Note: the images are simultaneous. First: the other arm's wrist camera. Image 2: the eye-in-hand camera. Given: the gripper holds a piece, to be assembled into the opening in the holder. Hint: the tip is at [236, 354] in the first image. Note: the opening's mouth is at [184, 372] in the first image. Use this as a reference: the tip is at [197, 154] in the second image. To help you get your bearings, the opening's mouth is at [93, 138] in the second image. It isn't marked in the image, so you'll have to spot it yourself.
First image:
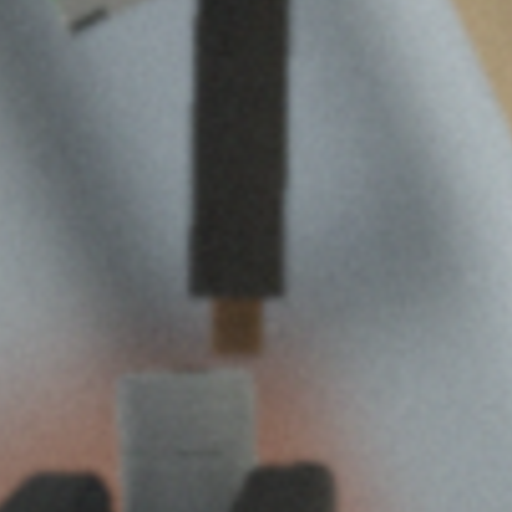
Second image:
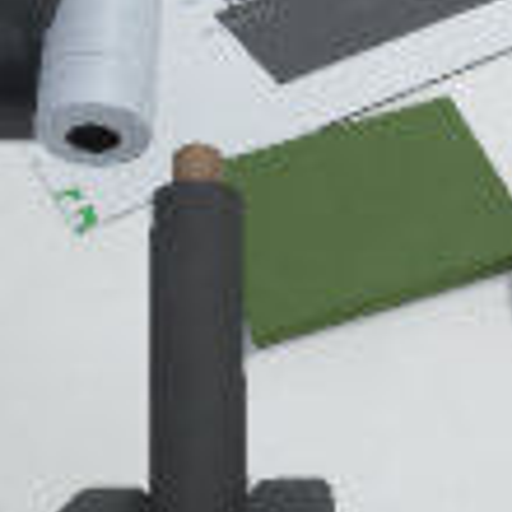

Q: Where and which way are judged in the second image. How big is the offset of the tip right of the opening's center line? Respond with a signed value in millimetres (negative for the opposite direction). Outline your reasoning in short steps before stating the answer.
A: Tip at [197, 154], opening at [93, 138]
Gap along the axis ≈ 1.0 mm
Pushed straight in, it lands at [198, 144]
Its miss has a component of 104.8 px right
Scale that way ≈ 11.01 px/mm
Offset = 104.8 / 11.01 = 9.5 mm
=> +9.5
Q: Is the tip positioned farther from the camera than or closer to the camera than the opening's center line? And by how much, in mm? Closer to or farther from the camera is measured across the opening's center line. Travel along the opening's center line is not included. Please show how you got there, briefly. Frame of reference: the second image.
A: The second image: tip at [197, 154], opening at [93, 138]
The first image: tip at [236, 354], opening at [184, 372]
Let g be the gap along the axis, d the offset away from the second image's camera, and s the offset to the right in the second image
s ≈ 9.5 mm
In the second image it looks 0.7 mm out along the axis: 0.86 g + 0.52 d - 0.02 s = 0.7
In the first image it looks 4.4 mm across the axis (right is positive): 0.89 d + 0.46 s = 4.4
Solving: g = 1.0 mm, d = 0.0 mm
=> 0.0 mm
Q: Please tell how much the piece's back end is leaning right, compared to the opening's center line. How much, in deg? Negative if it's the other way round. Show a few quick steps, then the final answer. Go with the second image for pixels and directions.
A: Tip at [197, 154]
30 mm back along its center line: [197, 477]
If it were straight, that would be at [190, 473]
The difference has a component of 7.8 px right
At about 12.14 px/mm, that's 7.8 / 12.14 = 0.6 mm
Its back end leans asin(0.6 / 30) = 1° that way, so its tip points left
=> +1
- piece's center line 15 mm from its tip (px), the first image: [238, 173]
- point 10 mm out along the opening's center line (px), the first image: [180, 243]
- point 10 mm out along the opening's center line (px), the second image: [86, 237]
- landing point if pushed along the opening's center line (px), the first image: [237, 367]
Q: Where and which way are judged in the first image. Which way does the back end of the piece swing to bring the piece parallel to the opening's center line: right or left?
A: left
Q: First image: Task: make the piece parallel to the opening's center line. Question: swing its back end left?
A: yes
